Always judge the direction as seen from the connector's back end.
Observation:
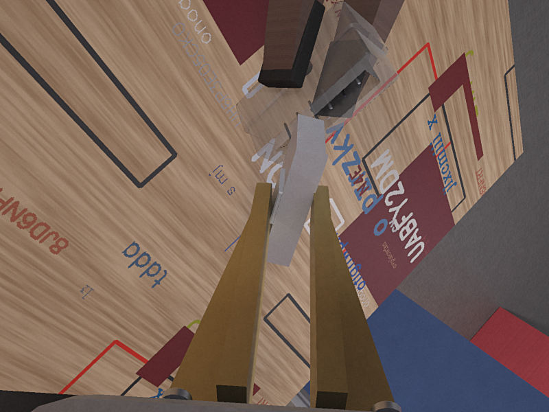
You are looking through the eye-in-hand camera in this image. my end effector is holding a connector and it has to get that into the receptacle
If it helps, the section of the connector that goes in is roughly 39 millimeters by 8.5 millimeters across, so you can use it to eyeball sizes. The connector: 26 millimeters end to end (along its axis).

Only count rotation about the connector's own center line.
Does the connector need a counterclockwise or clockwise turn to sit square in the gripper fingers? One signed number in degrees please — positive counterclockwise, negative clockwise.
13.0
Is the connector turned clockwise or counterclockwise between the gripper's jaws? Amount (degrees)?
Clockwise, 13.0 degrees
